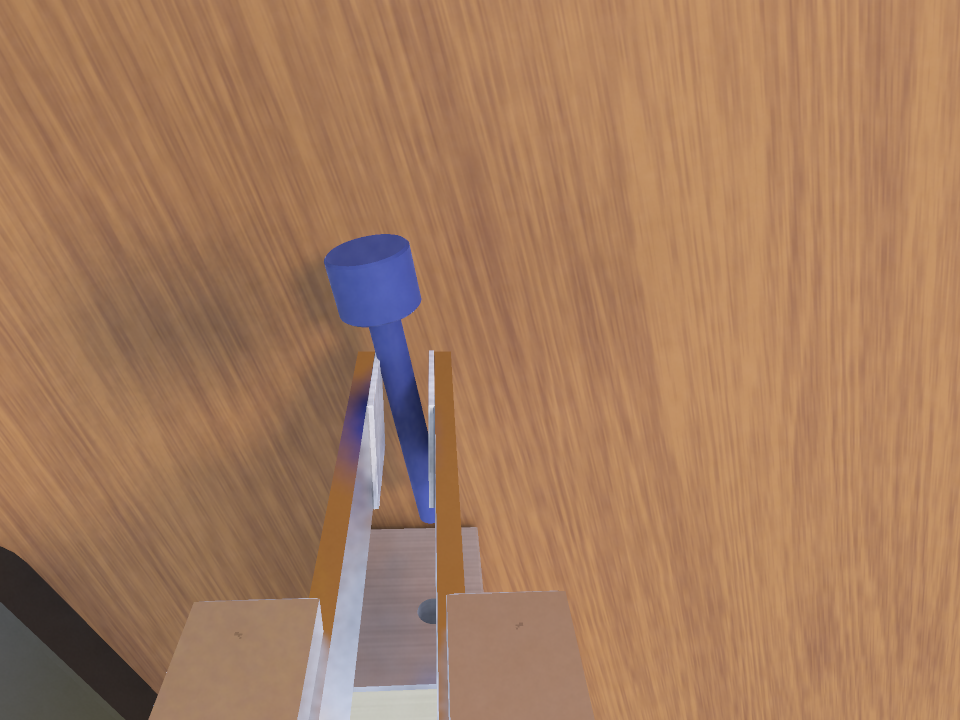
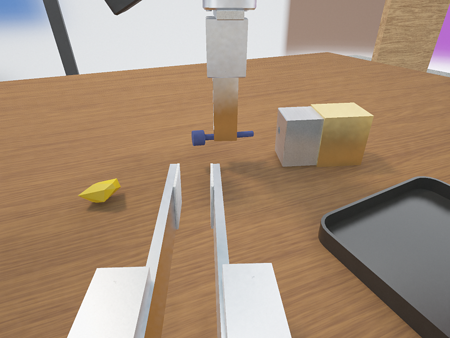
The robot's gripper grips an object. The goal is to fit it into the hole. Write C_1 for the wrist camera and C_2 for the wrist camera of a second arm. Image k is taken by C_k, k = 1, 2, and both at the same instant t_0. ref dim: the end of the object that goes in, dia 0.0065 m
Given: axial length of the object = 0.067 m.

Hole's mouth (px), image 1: [433, 611]
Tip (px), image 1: [433, 514]
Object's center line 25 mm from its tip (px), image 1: [412, 430]
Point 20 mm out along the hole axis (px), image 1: [433, 550]
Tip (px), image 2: [253, 133]
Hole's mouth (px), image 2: [279, 130]
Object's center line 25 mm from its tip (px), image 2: [231, 135]
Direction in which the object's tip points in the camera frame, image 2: [0.97, -0.10, 0.23]
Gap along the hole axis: 28.8 mm
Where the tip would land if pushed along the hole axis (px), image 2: [278, 132]
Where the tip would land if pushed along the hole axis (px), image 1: [433, 603]
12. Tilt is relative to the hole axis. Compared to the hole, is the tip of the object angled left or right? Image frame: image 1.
Right.
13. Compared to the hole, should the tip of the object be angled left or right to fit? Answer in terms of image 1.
Left.
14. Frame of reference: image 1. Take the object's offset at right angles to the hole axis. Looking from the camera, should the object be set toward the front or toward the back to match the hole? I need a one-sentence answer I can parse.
It should be set toward the front.
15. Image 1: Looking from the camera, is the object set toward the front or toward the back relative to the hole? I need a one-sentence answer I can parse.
It is set toward the back.
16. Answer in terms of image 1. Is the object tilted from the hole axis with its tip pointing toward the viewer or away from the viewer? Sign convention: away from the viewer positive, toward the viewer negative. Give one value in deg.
3
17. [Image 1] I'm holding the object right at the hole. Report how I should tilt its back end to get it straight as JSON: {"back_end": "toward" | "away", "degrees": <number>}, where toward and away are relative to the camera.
{"back_end": "away", "degrees": 3}
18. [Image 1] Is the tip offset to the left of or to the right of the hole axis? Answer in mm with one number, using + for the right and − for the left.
0.0
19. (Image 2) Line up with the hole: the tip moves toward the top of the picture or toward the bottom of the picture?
Up
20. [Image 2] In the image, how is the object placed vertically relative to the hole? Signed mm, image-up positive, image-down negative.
-2.3 mm
